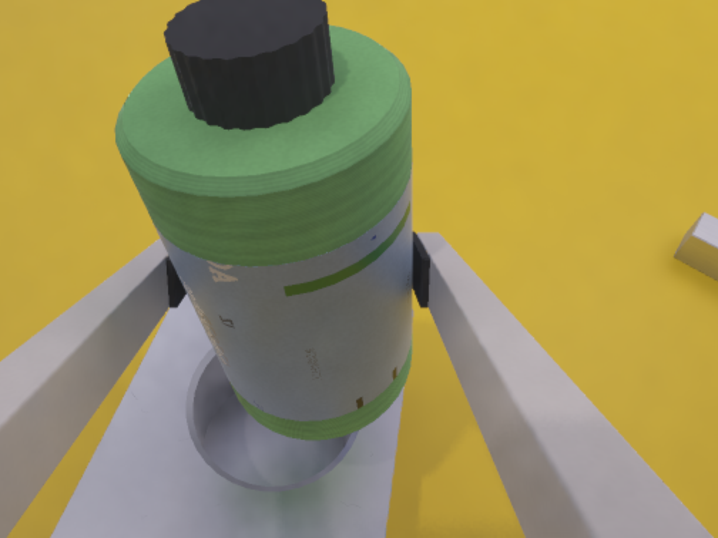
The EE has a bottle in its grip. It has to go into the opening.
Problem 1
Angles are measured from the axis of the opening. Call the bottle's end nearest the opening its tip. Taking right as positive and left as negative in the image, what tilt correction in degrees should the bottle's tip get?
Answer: -11°
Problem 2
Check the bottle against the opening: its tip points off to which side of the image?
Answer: Right
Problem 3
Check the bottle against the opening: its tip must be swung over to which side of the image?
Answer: Left
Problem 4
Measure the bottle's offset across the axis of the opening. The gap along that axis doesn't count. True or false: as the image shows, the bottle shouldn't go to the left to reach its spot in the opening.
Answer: False
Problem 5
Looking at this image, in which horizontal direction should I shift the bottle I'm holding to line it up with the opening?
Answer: To the left.
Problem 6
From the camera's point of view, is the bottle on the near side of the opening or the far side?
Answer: The near side.
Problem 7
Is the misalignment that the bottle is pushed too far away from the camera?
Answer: No
